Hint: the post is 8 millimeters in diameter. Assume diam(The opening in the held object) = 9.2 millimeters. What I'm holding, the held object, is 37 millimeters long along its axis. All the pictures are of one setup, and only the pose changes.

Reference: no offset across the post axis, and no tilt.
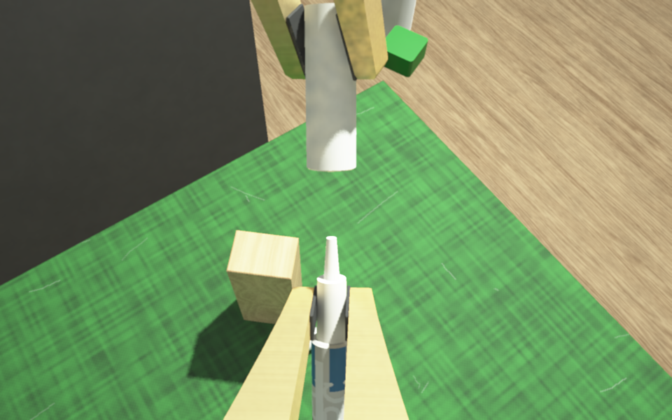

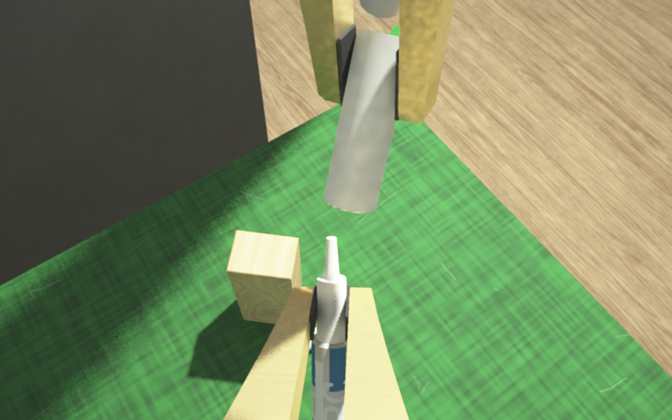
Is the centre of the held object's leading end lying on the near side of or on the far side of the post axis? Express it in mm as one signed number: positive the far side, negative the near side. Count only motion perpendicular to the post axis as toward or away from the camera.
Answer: -12.2
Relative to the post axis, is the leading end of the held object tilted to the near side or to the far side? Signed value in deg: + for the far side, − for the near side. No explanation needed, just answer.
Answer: 4

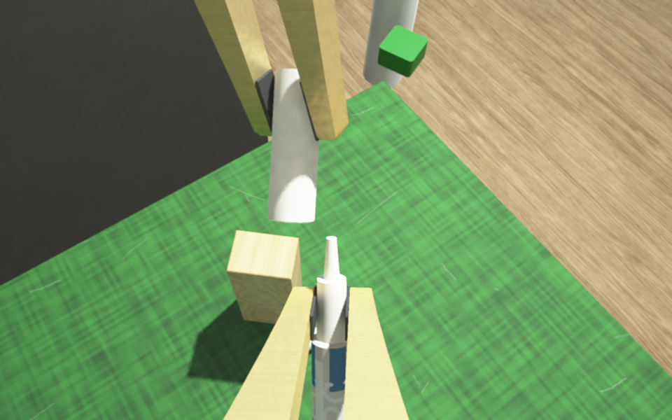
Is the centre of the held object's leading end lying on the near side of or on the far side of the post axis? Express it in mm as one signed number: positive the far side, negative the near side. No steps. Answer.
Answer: 4.8
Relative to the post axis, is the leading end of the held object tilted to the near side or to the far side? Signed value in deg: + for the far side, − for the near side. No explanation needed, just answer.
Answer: -7

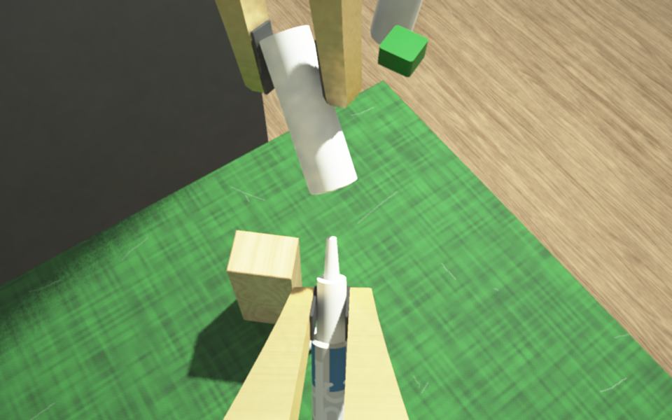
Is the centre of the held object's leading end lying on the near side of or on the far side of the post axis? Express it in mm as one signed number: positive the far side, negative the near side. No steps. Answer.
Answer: -1.6
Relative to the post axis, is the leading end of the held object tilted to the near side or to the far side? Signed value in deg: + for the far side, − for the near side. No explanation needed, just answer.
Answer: -2
